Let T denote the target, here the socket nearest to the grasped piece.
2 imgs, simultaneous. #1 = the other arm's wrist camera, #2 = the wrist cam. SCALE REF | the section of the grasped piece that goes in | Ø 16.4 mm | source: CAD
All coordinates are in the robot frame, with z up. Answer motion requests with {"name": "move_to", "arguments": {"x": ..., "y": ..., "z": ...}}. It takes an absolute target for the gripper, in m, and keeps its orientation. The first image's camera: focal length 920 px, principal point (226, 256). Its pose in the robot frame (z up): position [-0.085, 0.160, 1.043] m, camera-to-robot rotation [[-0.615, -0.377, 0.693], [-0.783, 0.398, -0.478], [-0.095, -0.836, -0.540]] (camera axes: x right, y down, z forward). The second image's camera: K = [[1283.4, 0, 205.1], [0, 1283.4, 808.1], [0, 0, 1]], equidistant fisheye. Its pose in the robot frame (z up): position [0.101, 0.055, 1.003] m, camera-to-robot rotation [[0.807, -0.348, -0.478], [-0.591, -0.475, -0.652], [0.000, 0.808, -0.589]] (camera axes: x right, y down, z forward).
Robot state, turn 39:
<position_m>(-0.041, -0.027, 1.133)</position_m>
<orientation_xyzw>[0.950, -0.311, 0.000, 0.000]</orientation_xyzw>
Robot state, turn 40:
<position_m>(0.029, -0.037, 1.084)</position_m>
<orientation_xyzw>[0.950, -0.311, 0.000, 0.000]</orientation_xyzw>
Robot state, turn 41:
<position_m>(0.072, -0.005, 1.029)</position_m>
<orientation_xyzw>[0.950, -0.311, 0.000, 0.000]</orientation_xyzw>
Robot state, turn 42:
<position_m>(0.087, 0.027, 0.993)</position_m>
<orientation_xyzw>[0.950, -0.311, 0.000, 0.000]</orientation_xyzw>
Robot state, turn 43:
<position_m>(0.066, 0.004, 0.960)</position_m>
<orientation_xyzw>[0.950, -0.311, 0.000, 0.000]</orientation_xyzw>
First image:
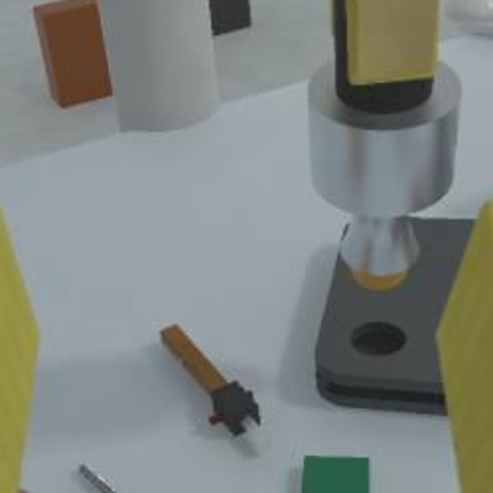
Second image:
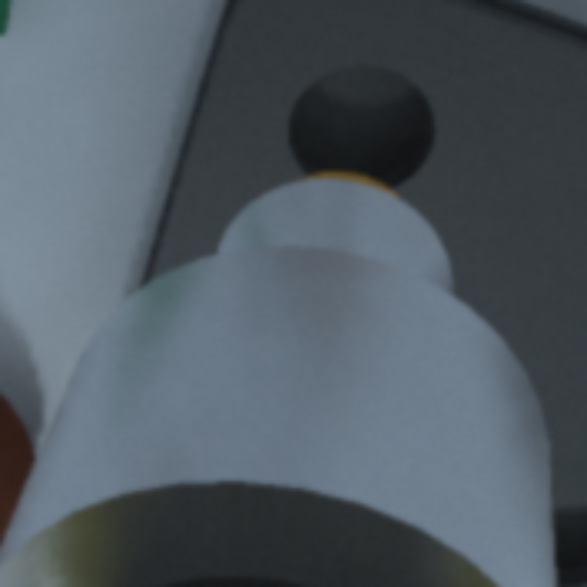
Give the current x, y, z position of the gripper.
(0.066, 0.004, 0.960)

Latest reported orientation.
[0.950, -0.311, 0.000, 0.000]

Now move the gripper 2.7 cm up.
{"name": "move_to", "arguments": {"x": 0.066, "y": 0.004, "z": 0.987}}

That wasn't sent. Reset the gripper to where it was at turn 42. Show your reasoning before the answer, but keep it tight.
Now at (0.066, 0.004, 0.960)
Move by (0.021, 0.023, 0.033)
x: 0.066 + 0.021 = 0.087
y: 0.004 + 0.023 = 0.027
z: 0.960 + 0.033 = 0.993
So: {"name": "move_to", "arguments": {"x": 0.087, "y": 0.027, "z": 0.993}}
